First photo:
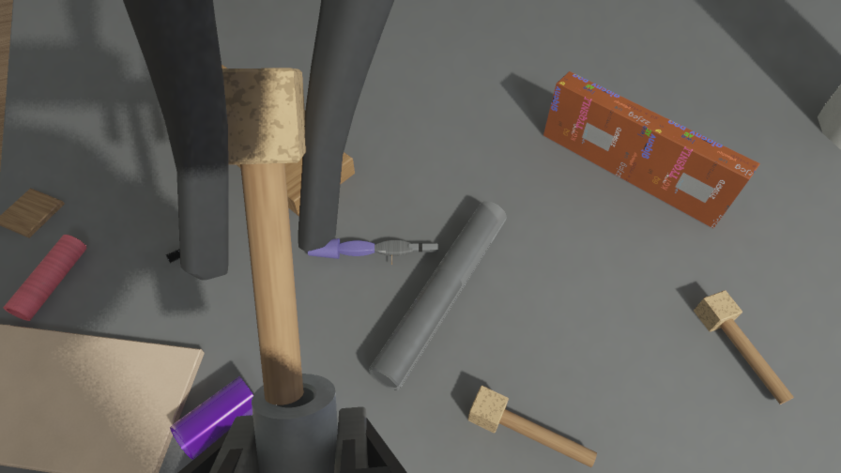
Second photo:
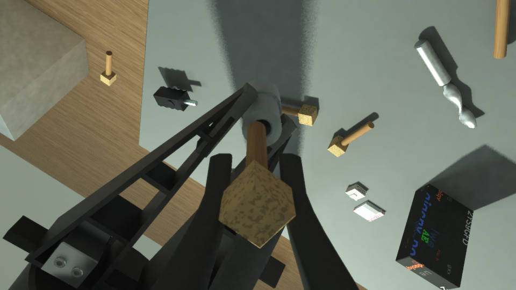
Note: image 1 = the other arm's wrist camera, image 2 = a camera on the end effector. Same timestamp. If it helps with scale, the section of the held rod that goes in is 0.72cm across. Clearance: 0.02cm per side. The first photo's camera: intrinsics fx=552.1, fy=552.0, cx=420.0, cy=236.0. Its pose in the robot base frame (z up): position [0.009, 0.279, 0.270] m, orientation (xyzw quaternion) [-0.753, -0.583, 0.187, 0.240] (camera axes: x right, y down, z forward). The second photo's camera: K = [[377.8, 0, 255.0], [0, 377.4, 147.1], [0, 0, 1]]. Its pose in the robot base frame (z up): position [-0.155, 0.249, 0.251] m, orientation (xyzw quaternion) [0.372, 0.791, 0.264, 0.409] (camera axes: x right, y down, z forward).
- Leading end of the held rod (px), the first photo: (284, 394)
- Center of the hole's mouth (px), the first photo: (294, 394)
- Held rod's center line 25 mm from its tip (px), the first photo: (272, 269)
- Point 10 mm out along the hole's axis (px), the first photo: (289, 347)
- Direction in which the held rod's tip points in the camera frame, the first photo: [0.01, 0.96, 0.28]
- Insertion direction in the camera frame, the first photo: [0.01, 0.96, 0.28]
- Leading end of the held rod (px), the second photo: (256, 129)
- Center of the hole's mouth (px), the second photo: (261, 128)
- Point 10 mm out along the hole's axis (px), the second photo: (262, 139)
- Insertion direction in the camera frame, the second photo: [0.00, -0.42, 0.91]
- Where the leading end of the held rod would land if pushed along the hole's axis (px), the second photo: (256, 128)
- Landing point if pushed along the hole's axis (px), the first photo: (284, 399)
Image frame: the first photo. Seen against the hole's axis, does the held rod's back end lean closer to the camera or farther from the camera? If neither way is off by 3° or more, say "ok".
ok
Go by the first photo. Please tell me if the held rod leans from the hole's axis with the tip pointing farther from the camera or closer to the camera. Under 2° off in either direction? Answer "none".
none
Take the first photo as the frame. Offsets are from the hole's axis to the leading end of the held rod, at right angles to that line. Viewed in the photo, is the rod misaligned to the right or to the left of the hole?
Left
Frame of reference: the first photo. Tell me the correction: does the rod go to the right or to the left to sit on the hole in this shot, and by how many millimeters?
To the right, 2 millimeters
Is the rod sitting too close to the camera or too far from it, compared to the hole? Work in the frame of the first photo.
Too close
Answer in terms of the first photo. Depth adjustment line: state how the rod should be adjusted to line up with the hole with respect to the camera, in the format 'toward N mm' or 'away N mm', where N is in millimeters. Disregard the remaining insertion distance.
away 1 mm
